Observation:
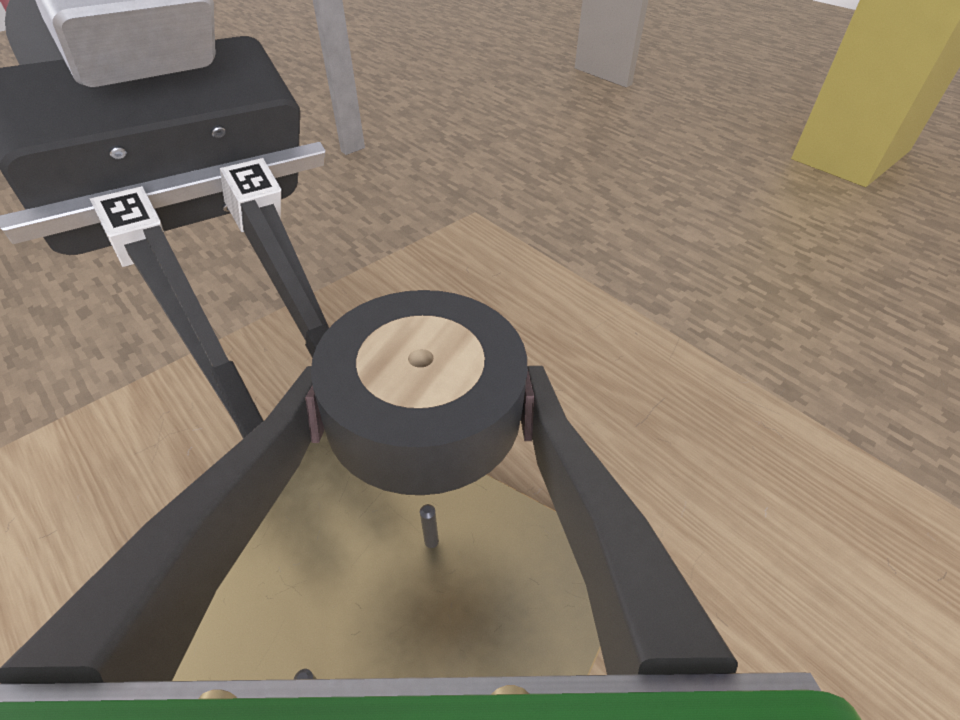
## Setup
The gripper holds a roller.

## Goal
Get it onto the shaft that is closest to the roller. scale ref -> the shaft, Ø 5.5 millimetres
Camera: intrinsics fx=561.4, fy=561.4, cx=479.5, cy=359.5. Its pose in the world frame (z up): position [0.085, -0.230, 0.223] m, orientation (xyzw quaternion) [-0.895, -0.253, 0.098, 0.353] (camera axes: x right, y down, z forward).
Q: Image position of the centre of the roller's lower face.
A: (424, 411)
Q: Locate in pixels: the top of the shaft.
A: (427, 509)
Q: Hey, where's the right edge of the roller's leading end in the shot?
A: (518, 400)
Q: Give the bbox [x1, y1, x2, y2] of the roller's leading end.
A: [325, 343, 520, 496]
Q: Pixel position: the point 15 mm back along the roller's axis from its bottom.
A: (421, 374)
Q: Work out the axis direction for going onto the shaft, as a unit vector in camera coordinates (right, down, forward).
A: [0.00, 0.68, 0.73]
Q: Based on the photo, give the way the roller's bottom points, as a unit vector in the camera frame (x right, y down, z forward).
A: [-0.03, 0.69, 0.72]
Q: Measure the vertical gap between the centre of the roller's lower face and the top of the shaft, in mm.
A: 54.0
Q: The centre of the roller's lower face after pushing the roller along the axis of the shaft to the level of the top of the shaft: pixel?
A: (435, 506)
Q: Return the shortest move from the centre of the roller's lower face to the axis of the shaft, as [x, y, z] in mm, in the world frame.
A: [-1.6, -2.5, 0.0]
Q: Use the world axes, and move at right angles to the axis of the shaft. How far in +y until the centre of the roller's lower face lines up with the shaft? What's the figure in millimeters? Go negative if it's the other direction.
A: -2.5
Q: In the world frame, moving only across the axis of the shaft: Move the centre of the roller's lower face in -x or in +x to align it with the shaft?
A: -x
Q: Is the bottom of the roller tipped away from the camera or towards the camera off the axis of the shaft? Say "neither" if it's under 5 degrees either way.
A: neither
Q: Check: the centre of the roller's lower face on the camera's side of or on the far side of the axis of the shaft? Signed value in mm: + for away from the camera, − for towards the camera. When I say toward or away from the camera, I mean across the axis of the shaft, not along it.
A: 0.8
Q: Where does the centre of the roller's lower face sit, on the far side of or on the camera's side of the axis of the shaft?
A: Far side
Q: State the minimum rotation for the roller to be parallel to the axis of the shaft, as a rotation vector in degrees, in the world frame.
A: [1, -1, 0]
